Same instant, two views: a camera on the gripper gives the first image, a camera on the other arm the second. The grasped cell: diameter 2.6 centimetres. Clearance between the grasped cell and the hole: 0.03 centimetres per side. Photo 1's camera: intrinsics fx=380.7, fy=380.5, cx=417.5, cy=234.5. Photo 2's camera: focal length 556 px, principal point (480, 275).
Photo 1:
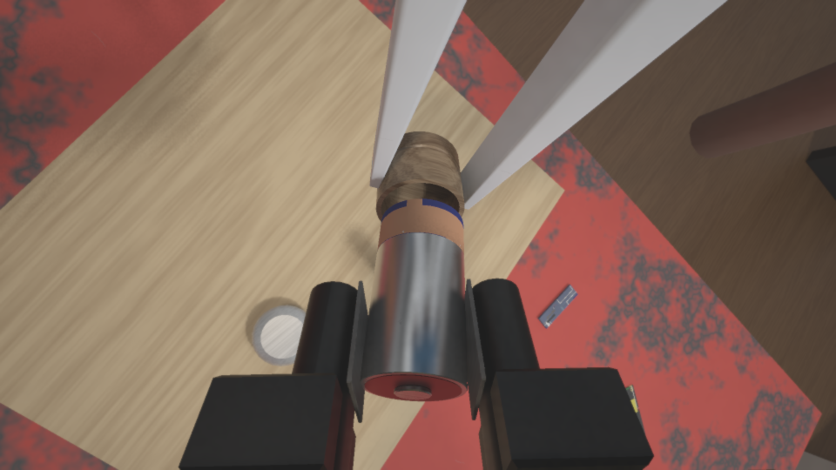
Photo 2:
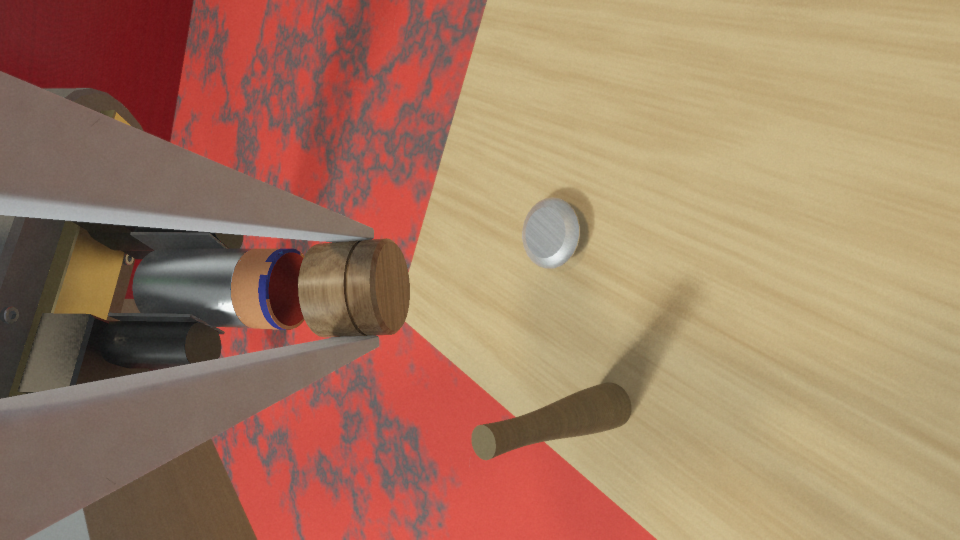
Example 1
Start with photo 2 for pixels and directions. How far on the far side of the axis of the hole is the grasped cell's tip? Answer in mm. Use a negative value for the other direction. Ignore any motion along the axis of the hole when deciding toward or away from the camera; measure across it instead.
-3.6
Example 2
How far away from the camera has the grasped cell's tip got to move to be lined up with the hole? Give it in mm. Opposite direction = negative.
3.6
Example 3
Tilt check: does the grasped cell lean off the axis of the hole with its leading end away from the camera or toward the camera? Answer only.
Toward
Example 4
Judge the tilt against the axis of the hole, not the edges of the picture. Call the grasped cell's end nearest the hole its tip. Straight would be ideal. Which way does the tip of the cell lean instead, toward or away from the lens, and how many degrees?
Toward the lens, 2°
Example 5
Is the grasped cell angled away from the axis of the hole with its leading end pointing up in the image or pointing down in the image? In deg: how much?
Down, 4 degrees
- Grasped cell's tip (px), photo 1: (422, 224)
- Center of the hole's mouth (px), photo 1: (420, 210)
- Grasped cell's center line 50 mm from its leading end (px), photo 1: (413, 389)
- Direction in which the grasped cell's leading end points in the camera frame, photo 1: [0.05, -0.81, 0.59]
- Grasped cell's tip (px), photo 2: (292, 289)
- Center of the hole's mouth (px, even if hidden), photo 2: (324, 290)
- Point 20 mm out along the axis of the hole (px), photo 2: (269, 293)
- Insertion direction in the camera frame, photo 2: [0.97, -0.06, -0.23]
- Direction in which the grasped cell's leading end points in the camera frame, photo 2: [0.96, 0.01, -0.26]
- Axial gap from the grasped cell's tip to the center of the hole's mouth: 9.2 mm
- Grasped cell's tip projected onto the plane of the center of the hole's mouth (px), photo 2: (318, 287)
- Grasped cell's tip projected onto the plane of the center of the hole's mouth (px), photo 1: (421, 203)
